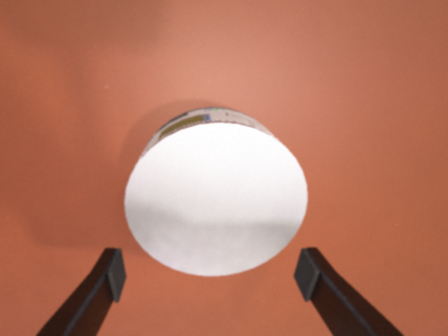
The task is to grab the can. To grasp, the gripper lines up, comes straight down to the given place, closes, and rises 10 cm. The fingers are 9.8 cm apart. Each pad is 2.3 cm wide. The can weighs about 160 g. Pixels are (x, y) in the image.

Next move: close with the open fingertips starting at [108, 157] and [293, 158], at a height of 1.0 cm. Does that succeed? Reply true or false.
true
